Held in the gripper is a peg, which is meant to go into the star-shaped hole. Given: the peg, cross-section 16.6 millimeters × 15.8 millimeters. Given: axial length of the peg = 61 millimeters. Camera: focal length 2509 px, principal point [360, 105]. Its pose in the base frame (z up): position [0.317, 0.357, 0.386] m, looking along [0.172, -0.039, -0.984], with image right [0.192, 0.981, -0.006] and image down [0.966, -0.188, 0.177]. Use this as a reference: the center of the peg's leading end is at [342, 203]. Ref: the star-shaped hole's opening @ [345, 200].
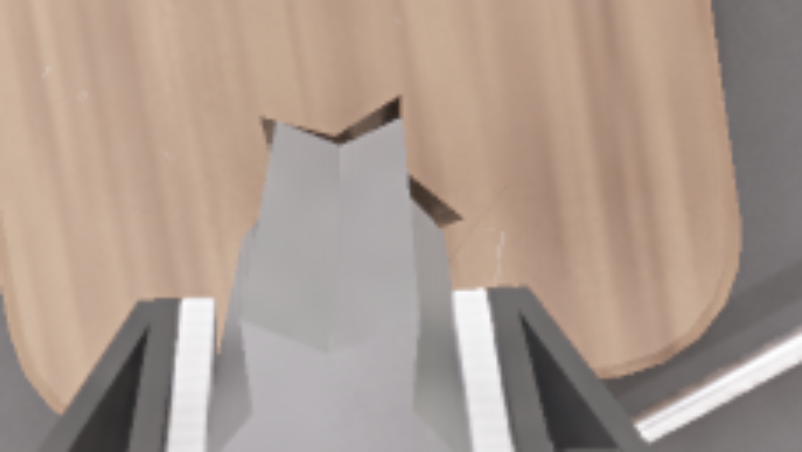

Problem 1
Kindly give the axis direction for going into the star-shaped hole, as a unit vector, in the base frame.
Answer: [0.00, 0.00, -1.00]
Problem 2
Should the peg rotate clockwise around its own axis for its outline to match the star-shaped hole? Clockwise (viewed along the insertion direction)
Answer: no
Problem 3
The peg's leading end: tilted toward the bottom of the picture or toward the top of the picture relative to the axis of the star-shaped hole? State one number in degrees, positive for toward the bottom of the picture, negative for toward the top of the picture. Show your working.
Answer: Leading end at [342, 203]
50 mm back along its center line: [335, 379]
If it were straight, that would be at [332, 377]
The difference has a component of 1.8 px toward the bottom of the picture
At about 15.59 px/mm, that's 1.8 / 15.59 = 0.1 mm
Its rear end leans asin(0.1 / 50) = 0° that way
Final answer: 0
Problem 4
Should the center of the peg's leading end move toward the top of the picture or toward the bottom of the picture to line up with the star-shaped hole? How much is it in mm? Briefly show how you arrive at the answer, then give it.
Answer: Leading end at [342, 203], star-shaped hole at [345, 200]
Gap along the axis ≈ 6.8 mm
Pushed straight in, it lands at [343, 186]
Its miss has a component of 14.3 px toward the top of the picture
Scale that way ≈ 11.61 px/mm
Offset = 14.3 / 11.61 = 1.2 mm
Final answer: 1.2 mm down
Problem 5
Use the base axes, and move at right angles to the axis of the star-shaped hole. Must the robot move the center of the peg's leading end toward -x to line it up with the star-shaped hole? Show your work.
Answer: Move to the right ≈ 0.2 mm, along [0.19, 0.98, 0.00]
Move toward the bottom of the picture ≈ 1.2 mm, along [0.98, -0.19, 0.00]
x: 0.2 × 0.19 + 1.2 × 0.98 = 1.2 mm
Final answer: no
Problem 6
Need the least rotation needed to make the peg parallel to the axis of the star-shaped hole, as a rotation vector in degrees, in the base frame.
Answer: [0, 0, 0]
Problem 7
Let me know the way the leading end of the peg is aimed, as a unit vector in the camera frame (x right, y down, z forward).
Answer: [0.00, -0.18, 0.98]
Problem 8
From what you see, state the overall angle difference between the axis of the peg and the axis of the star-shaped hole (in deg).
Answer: 0
